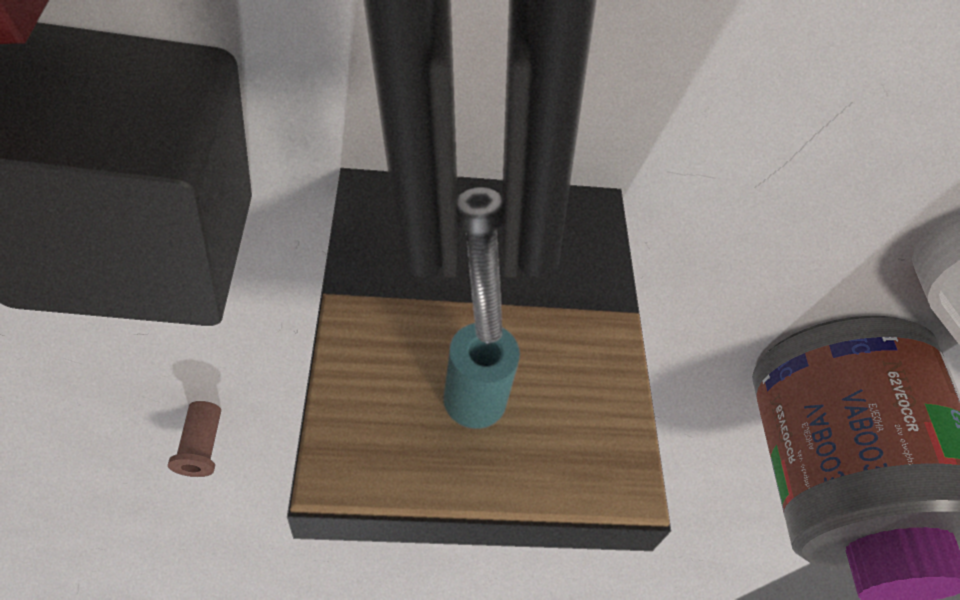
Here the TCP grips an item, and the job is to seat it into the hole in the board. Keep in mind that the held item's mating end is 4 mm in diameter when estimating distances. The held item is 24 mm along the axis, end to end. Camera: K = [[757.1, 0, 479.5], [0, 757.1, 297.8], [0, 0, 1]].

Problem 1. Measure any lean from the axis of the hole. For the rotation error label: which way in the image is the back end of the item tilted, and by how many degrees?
Left, 11°
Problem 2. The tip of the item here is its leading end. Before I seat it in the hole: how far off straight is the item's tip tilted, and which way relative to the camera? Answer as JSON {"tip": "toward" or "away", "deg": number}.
{"tip": "toward", "deg": 8}
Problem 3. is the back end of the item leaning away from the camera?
yes
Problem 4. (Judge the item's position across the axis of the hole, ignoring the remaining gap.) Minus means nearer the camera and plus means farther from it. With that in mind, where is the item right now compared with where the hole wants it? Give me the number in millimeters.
-2.2 mm
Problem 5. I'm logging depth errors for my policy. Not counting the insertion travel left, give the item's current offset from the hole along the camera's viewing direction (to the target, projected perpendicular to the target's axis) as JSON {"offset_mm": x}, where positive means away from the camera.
{"offset_mm": -2.2}
